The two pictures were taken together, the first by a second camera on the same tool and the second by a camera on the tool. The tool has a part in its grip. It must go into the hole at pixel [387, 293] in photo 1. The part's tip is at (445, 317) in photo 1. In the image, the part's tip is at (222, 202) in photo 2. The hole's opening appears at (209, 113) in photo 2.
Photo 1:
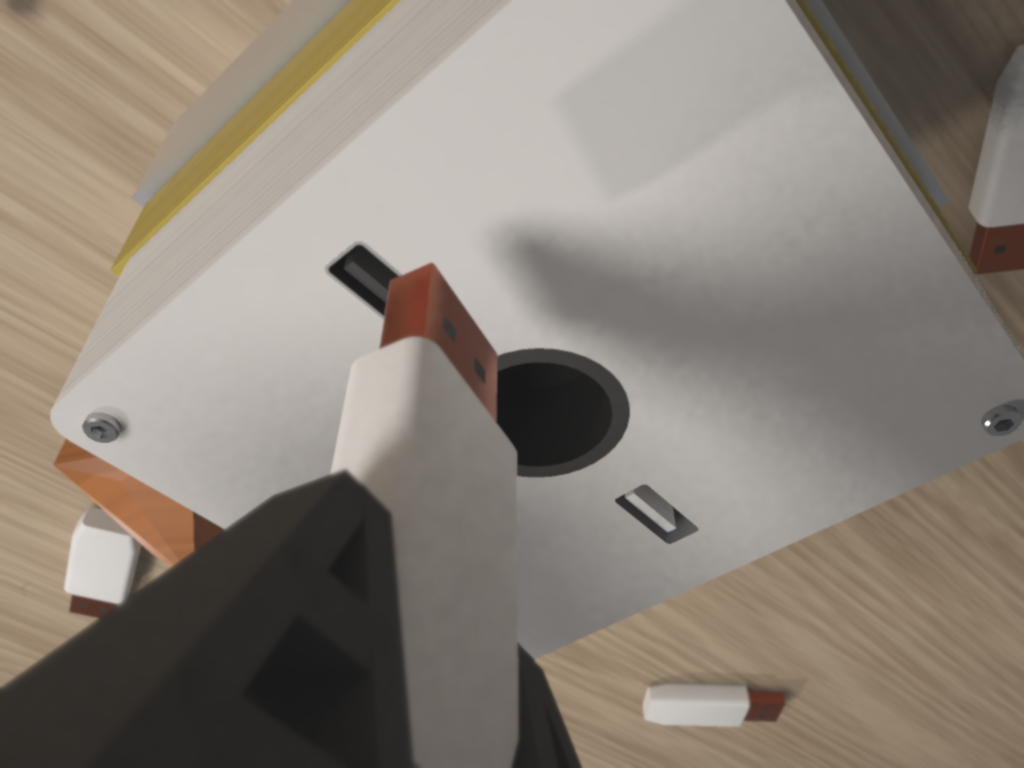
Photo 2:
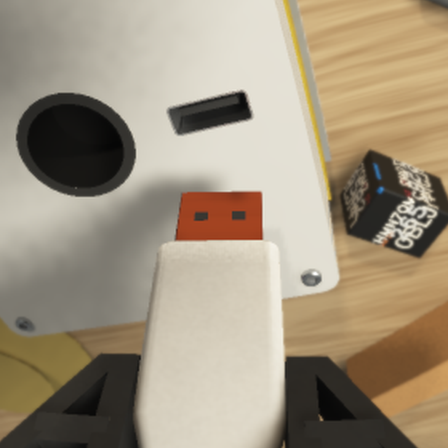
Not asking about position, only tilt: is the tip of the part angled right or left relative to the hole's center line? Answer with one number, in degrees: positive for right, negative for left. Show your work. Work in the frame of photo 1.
Tip at (445, 317)
30 mm back along its center line: (421, 599)
If it were straight, that would be at (422, 602)
The difference has a component of 0.9 px left
At about 15.0 px/mm, that's 0.9 / 15.0 = 0.1 mm
Its back end leans asin(0.1 / 30) = 0° that way
Answer: 0
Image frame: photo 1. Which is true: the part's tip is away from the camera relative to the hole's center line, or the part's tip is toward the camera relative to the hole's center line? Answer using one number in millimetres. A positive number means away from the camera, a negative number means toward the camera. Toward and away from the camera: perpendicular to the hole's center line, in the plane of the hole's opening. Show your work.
Photo 1: tip at (445, 317), hole at (387, 293)
Photo 2: tip at (222, 202), hole at (209, 113)
Let g be the gap along the axis, d the offset away from photo 1's camera, and s the offset to the right in photo 1
s ≈ 5.8 mm
In photo 1 it looks 1.3 mm out along the axis: 0.62 g + 0.78 d - 0.04 s = 1.3
In photo 2 it looks 13.0 mm out along the axis: 0.51 g - 0.39 d + 0.77 s = 13.0
Solving: g = 11.3 mm, d = -7.1 mm
Answer: -7.1
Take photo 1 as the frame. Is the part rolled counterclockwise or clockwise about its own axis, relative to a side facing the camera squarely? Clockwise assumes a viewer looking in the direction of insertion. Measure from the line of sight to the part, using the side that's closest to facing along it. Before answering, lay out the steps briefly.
Across its tip, its midline runs from (424, 326) to (467, 308)
Square to the camera, that would run from (420, 315) to (470, 320)
So it's rolled about 34° counterclockwise
Answer: counterclockwise
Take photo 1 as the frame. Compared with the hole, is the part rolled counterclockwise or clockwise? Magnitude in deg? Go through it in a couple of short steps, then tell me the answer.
Across its tip, its midline runs from (424, 326) to (467, 308)
Matched to the hole, that would run from (427, 330) to (463, 304)
So it's rolled about 14° clockwise
Answer: 14° clockwise
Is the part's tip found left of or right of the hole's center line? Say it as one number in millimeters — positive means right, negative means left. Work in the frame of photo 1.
5.8
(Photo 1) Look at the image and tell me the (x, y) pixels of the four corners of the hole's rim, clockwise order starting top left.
(325, 269), (359, 242), (447, 316), (413, 340)
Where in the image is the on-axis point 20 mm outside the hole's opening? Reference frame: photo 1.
(365, 432)
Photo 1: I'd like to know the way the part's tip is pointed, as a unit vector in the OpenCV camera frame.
[0.00, -0.68, 0.74]
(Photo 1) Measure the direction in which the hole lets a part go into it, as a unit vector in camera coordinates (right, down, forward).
[0.00, -0.69, 0.73]
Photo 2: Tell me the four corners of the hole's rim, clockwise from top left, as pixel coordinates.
(167, 109), (244, 90), (252, 118), (177, 135)
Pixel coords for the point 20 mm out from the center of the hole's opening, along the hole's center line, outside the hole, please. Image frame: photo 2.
(198, 191)
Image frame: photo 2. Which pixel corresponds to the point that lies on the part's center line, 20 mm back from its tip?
(216, 304)
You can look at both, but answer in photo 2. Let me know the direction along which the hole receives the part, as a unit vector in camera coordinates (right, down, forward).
[-0.01, -0.70, 0.72]
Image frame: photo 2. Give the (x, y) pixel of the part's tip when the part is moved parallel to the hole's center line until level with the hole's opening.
(225, 159)
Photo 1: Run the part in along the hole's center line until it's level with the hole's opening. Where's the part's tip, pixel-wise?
(451, 245)
